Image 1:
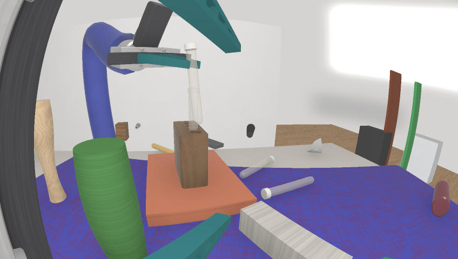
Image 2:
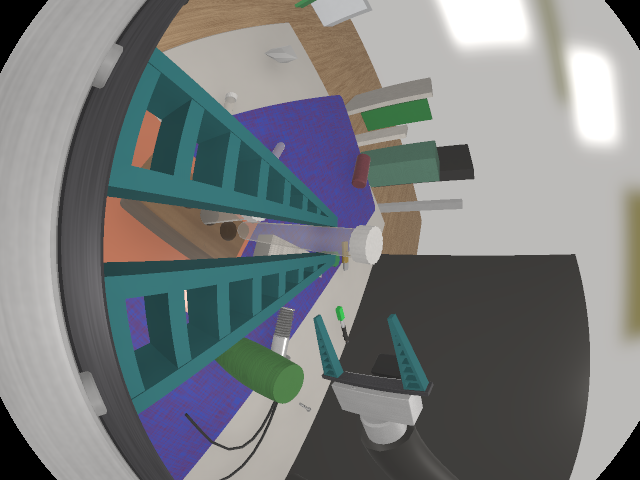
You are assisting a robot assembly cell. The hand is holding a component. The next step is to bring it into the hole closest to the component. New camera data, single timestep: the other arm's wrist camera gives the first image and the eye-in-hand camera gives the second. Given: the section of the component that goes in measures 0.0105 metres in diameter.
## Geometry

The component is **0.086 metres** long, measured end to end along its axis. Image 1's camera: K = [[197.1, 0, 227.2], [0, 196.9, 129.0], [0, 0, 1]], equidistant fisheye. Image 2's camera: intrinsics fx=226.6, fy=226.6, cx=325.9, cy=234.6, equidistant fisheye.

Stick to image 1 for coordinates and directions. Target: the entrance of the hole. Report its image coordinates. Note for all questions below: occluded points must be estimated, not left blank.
(195, 132)
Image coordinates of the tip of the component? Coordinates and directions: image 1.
(198, 124)
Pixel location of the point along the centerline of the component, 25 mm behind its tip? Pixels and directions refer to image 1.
(195, 101)
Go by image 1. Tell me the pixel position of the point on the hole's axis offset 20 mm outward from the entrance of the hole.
(195, 114)
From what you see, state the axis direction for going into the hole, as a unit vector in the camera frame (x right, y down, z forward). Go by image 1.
[-0.04, 0.97, 0.23]
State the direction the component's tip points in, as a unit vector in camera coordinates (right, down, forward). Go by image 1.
[0.09, 0.96, 0.25]
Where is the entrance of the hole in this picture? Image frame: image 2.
(228, 230)
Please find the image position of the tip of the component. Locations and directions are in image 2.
(242, 229)
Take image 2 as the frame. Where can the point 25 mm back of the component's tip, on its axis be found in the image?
(266, 232)
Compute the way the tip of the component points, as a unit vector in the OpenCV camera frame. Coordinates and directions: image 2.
[-0.77, -0.08, 0.63]
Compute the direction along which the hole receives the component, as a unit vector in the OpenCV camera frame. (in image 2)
[-0.83, 0.01, 0.56]
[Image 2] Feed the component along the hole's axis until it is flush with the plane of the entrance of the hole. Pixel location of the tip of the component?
(233, 230)
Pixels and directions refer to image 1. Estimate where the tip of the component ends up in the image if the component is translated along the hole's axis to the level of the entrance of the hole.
(198, 132)
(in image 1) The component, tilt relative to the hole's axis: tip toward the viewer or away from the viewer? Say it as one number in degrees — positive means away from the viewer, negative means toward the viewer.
0
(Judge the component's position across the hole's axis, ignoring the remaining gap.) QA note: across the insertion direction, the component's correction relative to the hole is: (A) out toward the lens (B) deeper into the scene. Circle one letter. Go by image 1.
B
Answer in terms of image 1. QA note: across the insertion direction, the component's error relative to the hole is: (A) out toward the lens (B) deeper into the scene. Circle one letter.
A
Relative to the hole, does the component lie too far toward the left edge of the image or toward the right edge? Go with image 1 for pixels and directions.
It lies too far toward the right edge.
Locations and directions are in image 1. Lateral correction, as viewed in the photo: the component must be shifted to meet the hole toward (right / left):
Left
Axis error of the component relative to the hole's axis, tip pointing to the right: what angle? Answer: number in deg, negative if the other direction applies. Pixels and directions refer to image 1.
7
